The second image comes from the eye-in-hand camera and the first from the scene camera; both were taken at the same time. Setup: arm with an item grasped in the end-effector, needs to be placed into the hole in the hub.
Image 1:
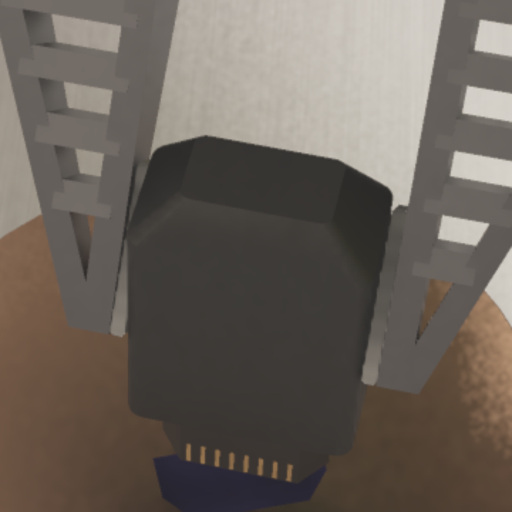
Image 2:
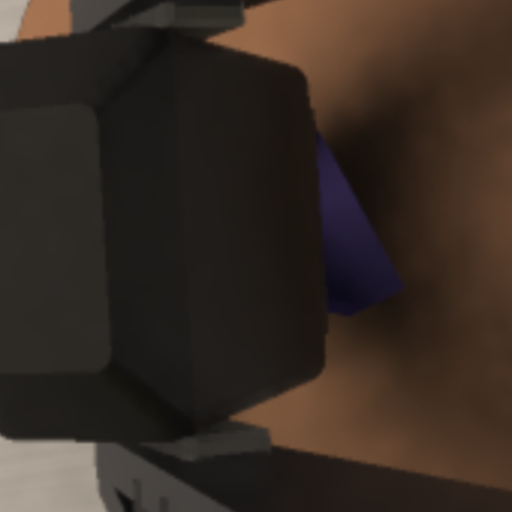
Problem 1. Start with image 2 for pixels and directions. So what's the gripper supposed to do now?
Turn the item 25° counterclockwise, as seen from its rear end. Move the item 0.9 mm closer to the camera. Then push it straight in.

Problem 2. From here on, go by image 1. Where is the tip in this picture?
x=247, y=440

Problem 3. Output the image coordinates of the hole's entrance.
x=243, y=476

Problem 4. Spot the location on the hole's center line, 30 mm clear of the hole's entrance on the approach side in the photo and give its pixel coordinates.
x=250, y=334

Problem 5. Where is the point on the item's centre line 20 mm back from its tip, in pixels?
x=252, y=343

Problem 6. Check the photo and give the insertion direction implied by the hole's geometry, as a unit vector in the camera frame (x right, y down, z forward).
[0.01, 0.59, 0.80]

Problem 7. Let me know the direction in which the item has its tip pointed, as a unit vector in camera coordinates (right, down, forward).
[0.00, 0.60, 0.80]

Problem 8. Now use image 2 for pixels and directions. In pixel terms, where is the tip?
x=271, y=223

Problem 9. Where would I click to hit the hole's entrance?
x=308, y=217

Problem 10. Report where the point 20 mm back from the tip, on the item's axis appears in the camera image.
x=198, y=228

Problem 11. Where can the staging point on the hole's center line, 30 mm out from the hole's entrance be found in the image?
x=205, y=222

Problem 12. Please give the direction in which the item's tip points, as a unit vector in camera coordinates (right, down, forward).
[0.44, 0.00, 0.90]

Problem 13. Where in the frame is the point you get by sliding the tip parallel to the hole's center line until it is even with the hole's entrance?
x=300, y=221

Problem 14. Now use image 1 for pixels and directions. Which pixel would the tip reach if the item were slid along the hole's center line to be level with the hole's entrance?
x=244, y=483

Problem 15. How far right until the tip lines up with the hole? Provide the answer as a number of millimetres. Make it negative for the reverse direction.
-0.2

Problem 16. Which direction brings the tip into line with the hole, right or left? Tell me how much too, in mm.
0.2 mm left
